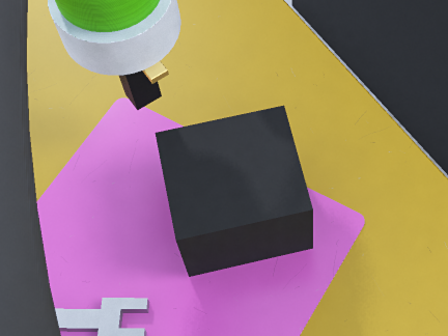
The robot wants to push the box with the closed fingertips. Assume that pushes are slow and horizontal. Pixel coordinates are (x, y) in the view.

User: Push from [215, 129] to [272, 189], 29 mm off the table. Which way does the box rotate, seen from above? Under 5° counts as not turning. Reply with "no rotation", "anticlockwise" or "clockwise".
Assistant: clockwise
